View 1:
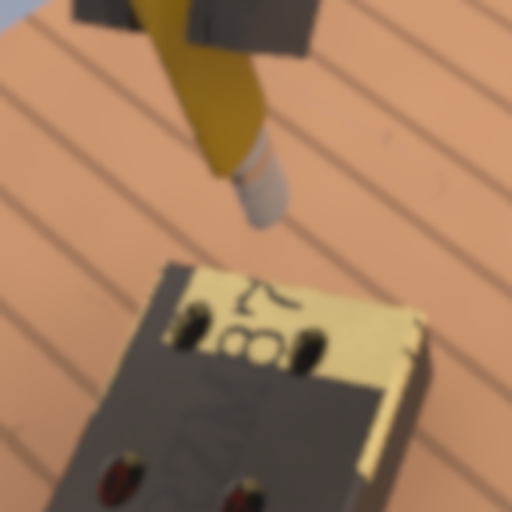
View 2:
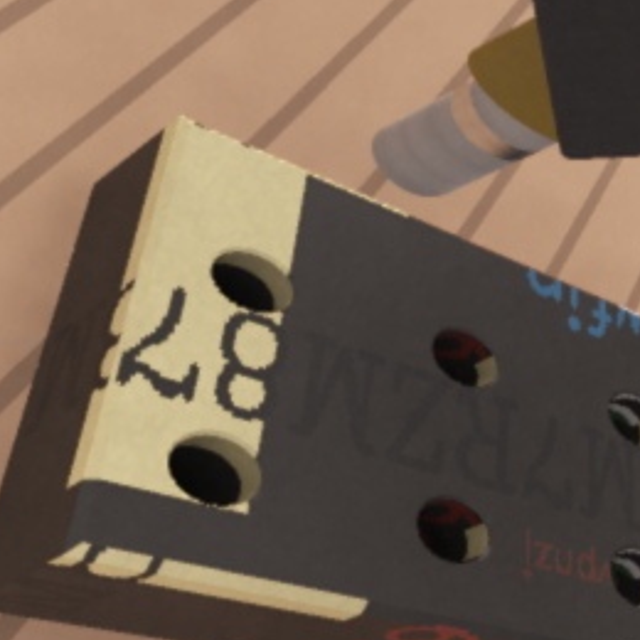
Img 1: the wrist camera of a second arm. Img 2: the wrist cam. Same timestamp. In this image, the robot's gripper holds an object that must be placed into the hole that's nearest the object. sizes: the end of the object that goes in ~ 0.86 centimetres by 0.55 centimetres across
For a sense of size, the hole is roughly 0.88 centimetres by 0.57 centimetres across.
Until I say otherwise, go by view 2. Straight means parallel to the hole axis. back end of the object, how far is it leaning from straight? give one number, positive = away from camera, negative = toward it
-2°
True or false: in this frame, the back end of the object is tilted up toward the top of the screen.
False
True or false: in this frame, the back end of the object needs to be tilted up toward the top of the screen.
True
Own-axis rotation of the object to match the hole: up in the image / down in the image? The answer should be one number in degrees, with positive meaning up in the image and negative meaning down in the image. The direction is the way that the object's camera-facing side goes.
+1
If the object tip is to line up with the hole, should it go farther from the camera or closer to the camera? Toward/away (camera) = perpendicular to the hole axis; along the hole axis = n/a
Farther
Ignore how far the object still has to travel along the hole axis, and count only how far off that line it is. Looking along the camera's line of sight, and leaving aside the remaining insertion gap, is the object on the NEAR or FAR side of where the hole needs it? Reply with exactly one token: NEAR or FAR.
NEAR
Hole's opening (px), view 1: (306, 349)
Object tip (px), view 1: (268, 204)
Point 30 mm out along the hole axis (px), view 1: (272, 221)
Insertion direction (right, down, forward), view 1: [0.03, 0.58, 0.82]
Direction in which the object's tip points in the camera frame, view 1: [0.12, 0.55, 0.82]
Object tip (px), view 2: (411, 162)
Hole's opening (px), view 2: (254, 281)
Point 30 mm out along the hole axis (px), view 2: (458, 151)
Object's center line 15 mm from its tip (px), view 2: (542, 98)
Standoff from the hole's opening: 28.6 mm
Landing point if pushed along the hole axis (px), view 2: (217, 288)
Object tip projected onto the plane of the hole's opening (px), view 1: (301, 327)
